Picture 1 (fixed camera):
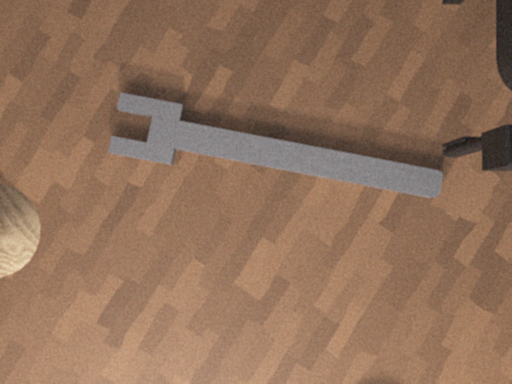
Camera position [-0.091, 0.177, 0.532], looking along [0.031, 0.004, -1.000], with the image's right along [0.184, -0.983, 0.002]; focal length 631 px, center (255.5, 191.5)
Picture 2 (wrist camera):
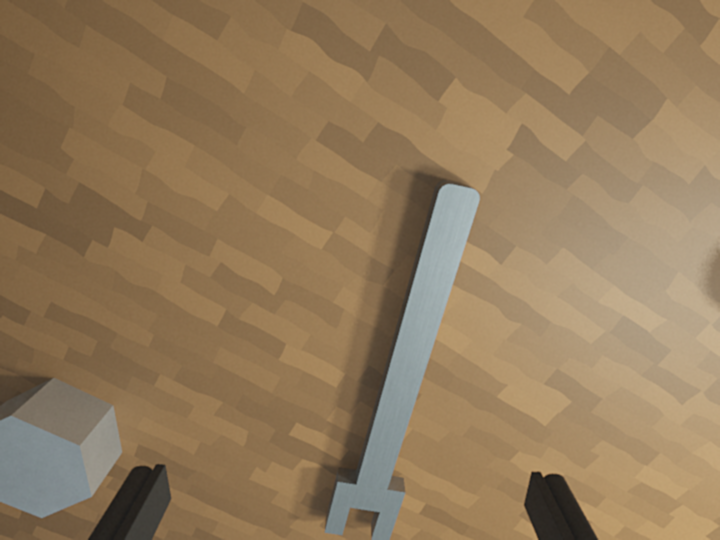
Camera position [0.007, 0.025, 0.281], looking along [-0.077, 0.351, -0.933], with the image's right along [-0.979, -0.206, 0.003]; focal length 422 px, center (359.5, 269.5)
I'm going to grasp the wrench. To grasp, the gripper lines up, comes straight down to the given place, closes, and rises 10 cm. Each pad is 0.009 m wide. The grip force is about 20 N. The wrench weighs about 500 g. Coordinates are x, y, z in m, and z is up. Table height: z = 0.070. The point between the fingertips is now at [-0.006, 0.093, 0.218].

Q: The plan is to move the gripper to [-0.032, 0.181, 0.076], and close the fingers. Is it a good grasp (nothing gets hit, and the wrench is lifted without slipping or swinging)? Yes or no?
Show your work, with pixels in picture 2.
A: Open fingertips: [309, 398] and [428, 400]
Their height above the table: 0.006 m
Way in: clear.
The fingers overlap it by 0.006 m from their tips.
Width at the pads: 0.020 m
Once gripped, the pads press on it about 5° from head-on.
Weight: about 500 g
Center of mass: [394, 401], 0.002 m horizontally from the middle of where it's gripped
The pads can hold that.
Answer: Yes
